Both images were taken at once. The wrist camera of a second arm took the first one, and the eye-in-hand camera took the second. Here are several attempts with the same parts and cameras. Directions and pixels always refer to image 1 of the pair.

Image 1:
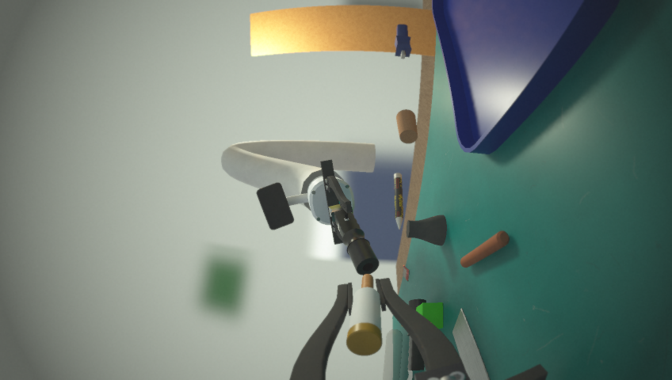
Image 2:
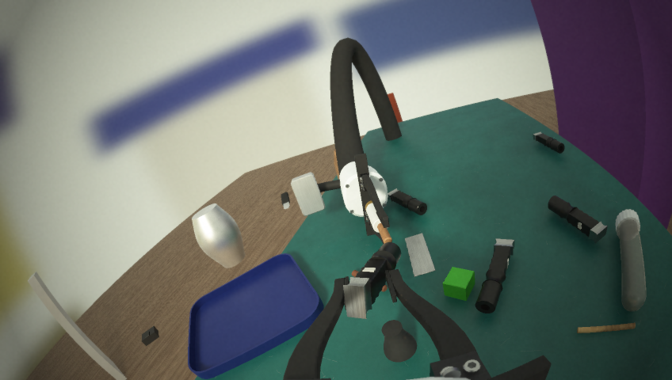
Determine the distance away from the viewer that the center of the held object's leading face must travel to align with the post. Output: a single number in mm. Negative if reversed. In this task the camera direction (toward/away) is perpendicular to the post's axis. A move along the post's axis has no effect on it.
2.0

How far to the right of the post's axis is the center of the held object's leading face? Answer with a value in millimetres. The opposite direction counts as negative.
-0.2

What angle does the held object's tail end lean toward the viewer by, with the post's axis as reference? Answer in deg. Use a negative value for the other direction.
24
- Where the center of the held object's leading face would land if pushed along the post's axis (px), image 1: [367, 275]
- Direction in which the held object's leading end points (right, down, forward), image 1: [0.25, 0.47, -0.85]

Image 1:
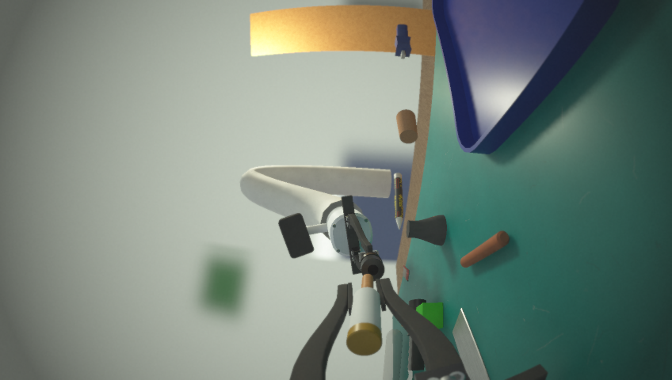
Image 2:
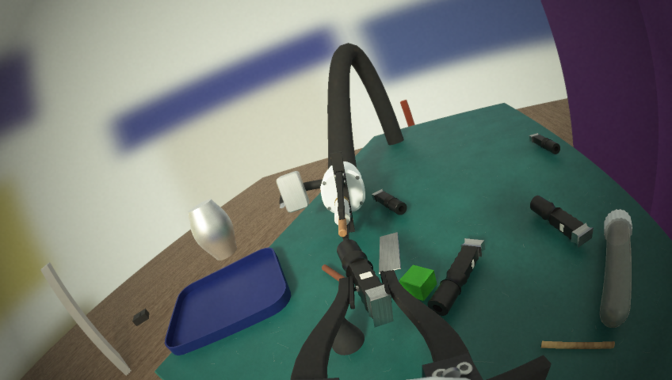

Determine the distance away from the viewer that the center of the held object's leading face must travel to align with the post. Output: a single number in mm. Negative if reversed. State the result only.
-2.6

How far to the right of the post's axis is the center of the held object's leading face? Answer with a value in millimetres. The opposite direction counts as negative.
3.6

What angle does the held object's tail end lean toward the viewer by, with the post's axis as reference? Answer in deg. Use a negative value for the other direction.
-13
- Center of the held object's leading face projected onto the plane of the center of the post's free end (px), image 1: [373, 281]
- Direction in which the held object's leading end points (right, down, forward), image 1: [-0.08, -0.14, -0.99]

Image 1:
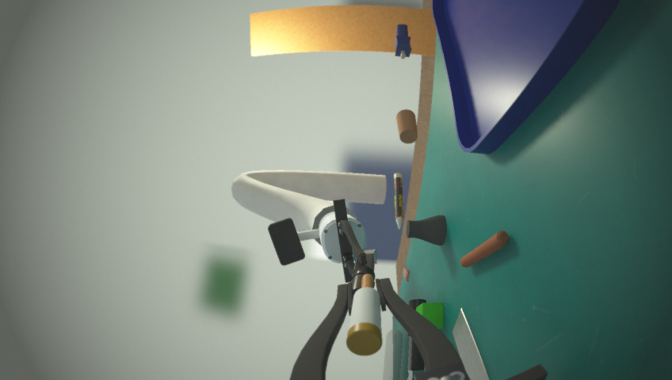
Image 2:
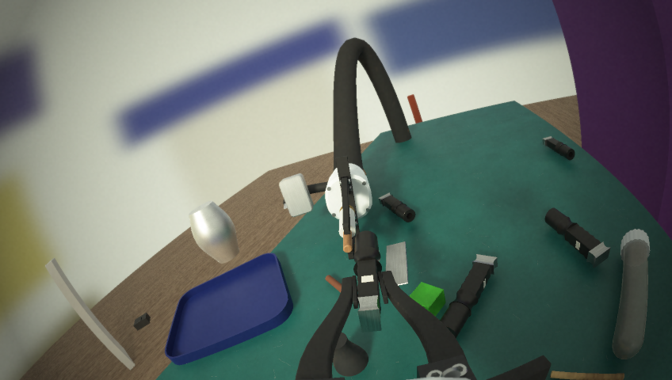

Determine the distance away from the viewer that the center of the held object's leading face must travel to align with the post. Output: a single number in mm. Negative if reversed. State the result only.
-16.5

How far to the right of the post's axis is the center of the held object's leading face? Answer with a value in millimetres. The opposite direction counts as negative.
-4.0

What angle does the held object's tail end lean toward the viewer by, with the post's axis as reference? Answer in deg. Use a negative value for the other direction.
3
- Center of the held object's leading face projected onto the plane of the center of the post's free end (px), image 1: [360, 299]
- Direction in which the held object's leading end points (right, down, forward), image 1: [-0.15, 0.14, -0.98]

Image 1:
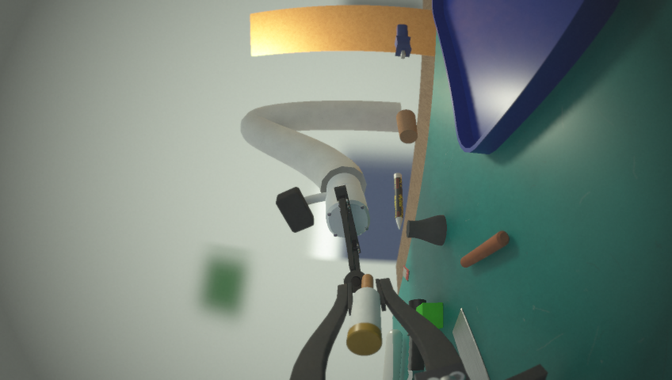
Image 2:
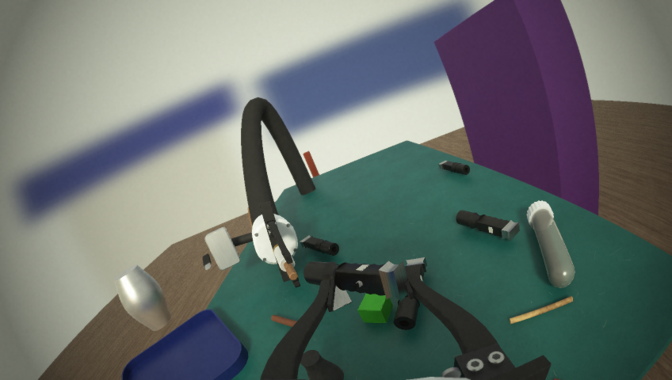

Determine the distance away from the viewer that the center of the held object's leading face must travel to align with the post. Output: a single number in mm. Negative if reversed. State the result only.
-14.5

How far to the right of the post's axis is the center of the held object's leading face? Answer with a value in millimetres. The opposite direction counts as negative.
-8.1

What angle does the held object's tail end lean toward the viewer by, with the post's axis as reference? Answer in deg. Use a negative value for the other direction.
-28
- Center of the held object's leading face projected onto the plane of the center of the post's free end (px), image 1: [353, 296]
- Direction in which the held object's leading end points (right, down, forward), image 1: [-0.03, -0.38, -0.93]

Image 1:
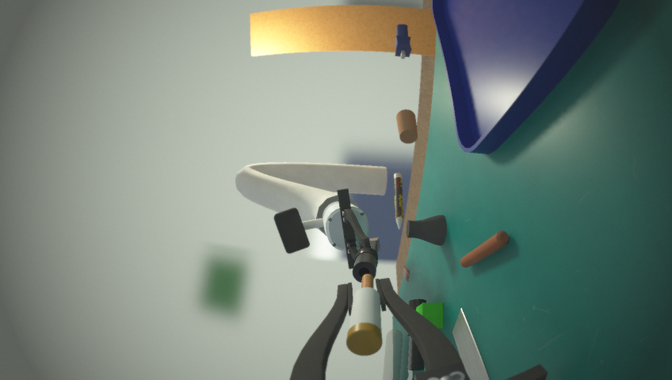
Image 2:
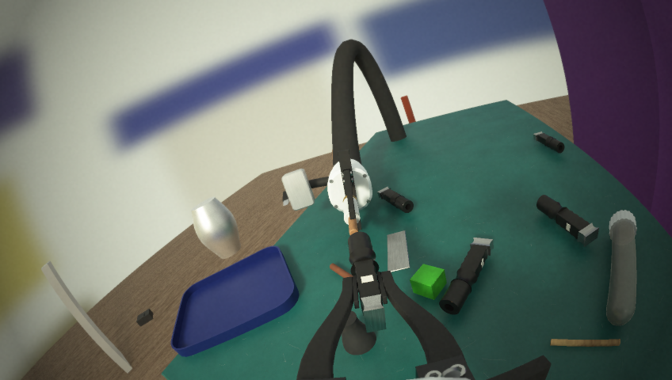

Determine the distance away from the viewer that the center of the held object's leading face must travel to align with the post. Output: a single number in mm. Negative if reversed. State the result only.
-4.1

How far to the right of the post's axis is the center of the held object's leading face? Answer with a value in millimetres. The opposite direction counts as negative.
-2.8

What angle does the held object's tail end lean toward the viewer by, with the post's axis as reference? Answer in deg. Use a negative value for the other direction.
-2
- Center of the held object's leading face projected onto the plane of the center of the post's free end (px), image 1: [363, 283]
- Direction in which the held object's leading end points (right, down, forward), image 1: [-0.17, 0.06, -0.98]

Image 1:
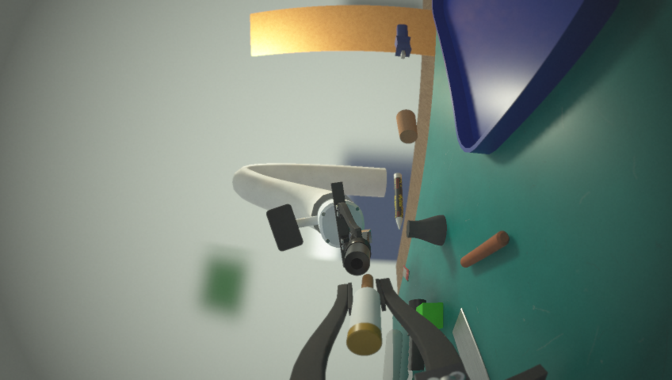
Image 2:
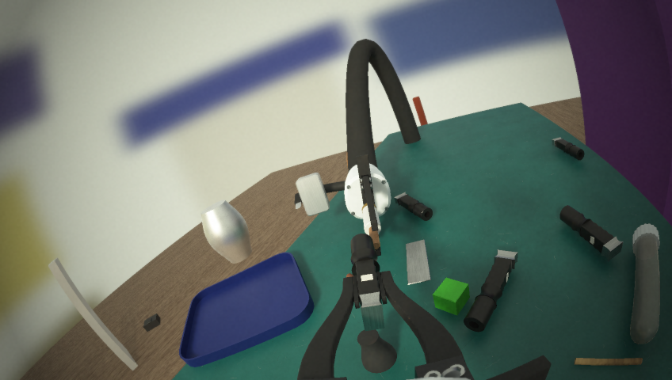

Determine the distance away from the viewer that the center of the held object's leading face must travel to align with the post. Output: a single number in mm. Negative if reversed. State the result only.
9.1

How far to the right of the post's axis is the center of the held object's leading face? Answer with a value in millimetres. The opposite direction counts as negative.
-8.1

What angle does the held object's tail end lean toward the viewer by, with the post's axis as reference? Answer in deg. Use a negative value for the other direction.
-2
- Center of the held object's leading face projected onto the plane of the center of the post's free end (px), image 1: [356, 264]
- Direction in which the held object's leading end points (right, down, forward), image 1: [-0.12, 0.05, -0.99]
